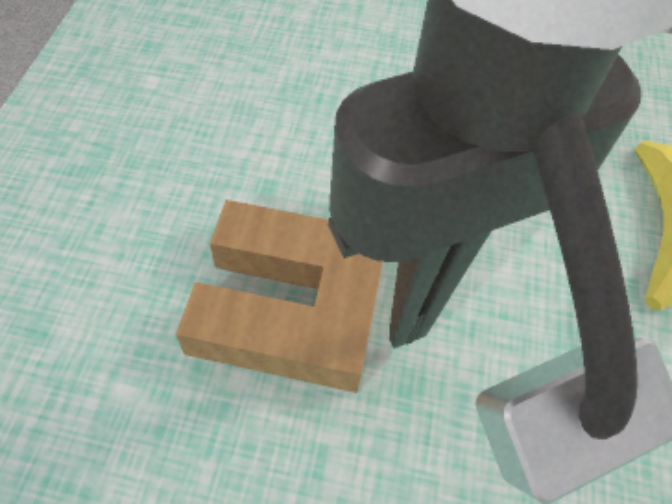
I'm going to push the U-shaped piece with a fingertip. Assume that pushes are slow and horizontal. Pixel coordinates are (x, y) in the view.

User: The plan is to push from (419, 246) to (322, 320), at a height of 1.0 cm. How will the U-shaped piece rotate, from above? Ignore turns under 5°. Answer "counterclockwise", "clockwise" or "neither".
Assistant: clockwise

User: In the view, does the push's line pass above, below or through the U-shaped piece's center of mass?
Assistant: Below it

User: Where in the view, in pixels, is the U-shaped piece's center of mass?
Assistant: (294, 293)

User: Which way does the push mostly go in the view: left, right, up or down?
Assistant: left
